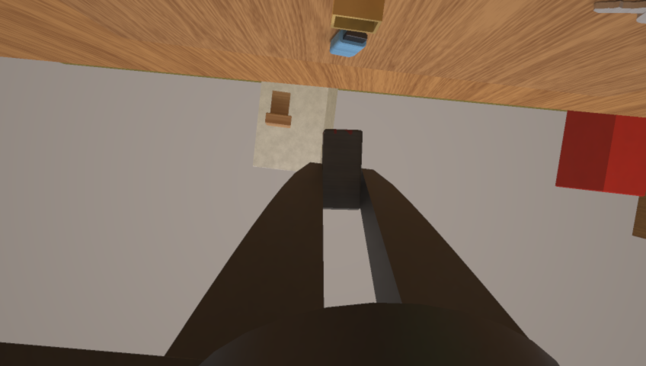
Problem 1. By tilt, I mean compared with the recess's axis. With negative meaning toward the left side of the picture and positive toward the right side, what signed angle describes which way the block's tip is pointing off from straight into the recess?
-5°
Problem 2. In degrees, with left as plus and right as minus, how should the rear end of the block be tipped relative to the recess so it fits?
+5°
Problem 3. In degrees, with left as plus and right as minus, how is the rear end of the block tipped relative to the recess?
-5°
